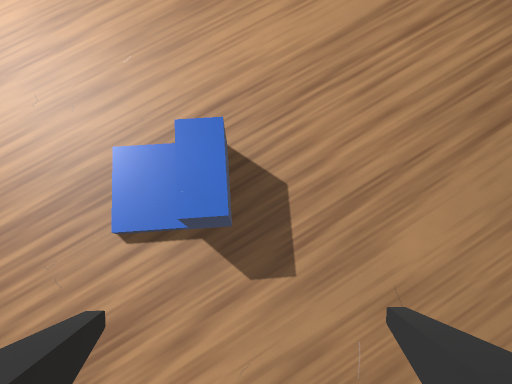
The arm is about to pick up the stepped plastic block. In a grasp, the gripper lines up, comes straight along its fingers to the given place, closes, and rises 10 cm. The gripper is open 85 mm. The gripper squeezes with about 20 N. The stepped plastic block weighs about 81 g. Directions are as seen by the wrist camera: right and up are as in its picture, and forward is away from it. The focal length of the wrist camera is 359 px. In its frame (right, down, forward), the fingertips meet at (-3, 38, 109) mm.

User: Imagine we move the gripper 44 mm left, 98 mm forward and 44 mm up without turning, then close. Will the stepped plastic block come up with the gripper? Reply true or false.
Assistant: true

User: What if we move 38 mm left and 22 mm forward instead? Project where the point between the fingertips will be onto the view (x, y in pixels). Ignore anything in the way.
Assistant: (144, 295)

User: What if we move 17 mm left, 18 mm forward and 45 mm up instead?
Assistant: (199, 171)
